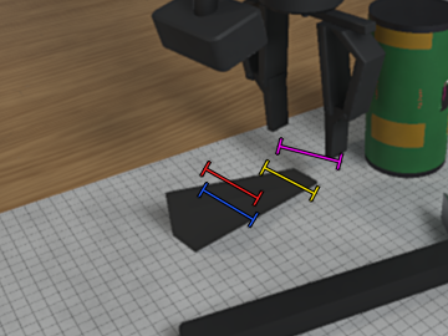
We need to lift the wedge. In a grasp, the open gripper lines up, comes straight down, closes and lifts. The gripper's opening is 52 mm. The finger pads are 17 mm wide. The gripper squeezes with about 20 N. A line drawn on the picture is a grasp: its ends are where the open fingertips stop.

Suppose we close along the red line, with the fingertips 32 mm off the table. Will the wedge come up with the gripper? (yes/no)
no
